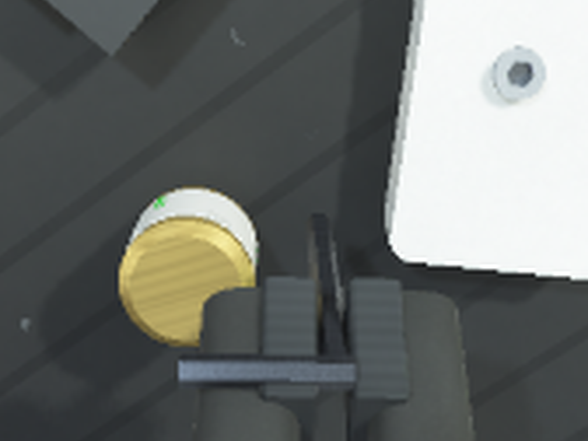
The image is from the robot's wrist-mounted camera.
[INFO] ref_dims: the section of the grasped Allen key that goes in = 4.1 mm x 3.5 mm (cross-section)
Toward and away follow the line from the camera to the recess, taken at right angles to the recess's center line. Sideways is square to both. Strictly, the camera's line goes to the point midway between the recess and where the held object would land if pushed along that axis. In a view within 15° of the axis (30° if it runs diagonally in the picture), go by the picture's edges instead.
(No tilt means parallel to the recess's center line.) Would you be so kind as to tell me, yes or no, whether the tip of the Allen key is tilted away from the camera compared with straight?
No
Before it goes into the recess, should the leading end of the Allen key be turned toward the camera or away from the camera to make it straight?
away
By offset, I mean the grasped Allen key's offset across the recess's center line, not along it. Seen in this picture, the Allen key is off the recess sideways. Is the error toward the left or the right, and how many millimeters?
Toward the left, 38.8 mm
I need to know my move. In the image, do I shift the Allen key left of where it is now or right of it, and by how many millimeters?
Right of it, 38.8 mm
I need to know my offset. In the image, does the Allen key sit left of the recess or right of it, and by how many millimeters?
Left of it, 38.8 mm
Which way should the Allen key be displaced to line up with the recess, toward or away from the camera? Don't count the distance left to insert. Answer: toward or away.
toward
